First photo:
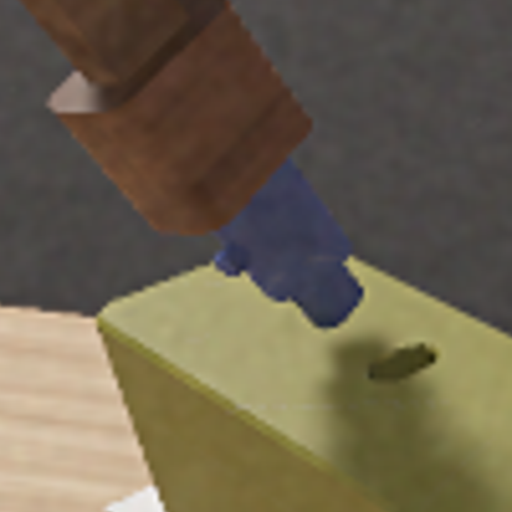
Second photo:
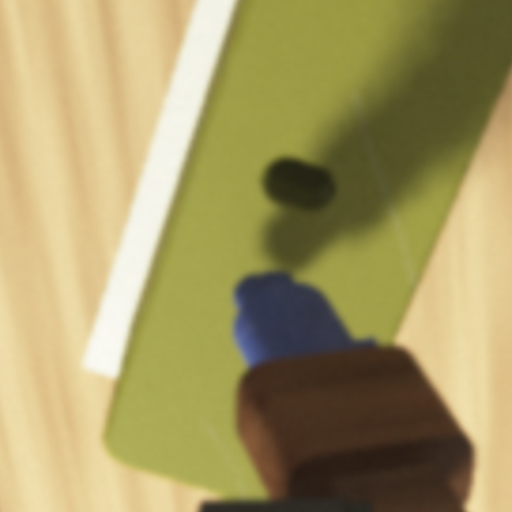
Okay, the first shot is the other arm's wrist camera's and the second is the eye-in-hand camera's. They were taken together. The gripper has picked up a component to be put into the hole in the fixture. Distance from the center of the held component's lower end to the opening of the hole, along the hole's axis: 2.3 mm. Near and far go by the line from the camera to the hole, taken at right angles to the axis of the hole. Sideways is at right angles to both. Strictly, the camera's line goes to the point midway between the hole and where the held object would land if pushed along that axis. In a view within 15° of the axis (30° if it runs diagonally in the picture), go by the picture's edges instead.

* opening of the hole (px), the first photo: (402, 362)
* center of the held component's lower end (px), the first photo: (339, 308)
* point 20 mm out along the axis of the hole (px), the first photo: (349, 144)
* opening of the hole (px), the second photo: (300, 185)
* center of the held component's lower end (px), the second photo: (264, 290)
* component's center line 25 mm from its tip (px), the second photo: (368, 466)
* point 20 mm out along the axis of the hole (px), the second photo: (295, 289)
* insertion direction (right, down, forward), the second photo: [-0.05, -0.58, 0.82]
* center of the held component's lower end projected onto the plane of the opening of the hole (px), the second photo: (265, 278)
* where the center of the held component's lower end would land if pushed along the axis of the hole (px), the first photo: (345, 330)
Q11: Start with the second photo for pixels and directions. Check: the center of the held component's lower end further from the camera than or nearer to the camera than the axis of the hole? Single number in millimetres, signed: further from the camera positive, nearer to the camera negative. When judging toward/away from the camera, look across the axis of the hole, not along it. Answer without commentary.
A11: 8.1
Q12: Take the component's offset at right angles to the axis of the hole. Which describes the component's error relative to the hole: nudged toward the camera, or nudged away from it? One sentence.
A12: It's nudged away from the camera.
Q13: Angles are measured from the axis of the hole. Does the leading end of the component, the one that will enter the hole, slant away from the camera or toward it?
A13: toward
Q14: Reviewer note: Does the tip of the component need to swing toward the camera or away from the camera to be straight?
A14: The tip needs to swing 5° away from the camera.
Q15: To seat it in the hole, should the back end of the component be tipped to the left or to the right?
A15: left
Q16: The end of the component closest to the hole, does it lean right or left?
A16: It leans left.
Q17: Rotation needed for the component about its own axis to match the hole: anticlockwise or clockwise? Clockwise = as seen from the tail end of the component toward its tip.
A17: clockwise
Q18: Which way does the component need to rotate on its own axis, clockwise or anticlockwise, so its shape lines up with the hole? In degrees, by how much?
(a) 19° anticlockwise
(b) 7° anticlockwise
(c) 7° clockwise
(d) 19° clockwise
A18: d
